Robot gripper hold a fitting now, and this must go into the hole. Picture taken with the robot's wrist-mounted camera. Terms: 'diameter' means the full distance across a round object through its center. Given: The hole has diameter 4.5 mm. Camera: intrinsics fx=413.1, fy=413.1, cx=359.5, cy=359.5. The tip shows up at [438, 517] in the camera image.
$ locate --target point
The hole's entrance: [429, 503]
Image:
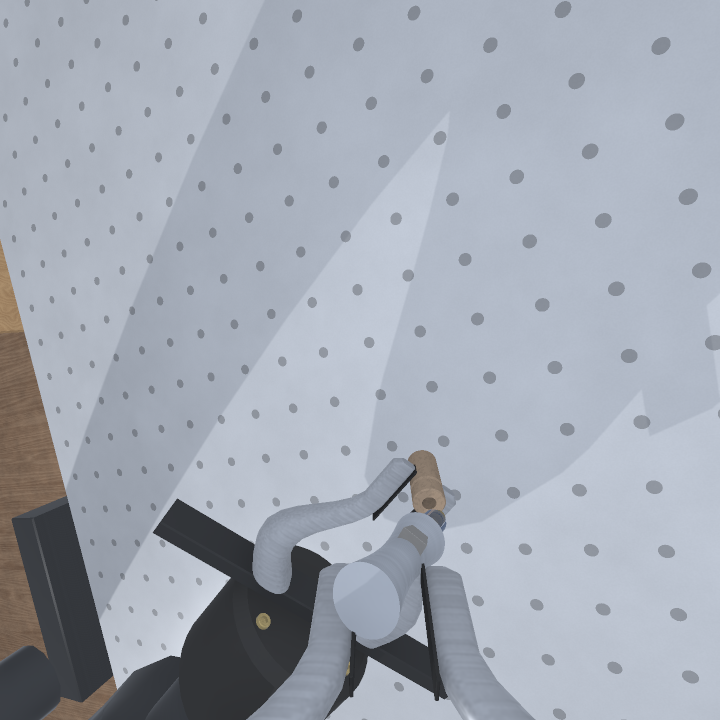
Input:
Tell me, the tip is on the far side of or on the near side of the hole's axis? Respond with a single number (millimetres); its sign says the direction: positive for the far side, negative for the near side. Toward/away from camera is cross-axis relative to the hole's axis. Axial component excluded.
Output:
-1
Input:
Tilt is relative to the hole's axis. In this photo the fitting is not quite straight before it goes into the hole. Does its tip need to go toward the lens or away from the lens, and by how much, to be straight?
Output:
Toward the lens, 27°
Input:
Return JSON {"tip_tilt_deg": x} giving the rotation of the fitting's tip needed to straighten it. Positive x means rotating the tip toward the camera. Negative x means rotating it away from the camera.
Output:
{"tip_tilt_deg": 27}
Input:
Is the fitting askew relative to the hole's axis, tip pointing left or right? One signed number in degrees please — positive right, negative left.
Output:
18
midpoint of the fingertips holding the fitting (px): [389, 570]
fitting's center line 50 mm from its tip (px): [371, 593]
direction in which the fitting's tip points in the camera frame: [0.42, 0.06, 0.91]
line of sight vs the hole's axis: 39 deg
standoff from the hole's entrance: 8 mm
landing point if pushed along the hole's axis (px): [434, 499]
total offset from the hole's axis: 2 mm
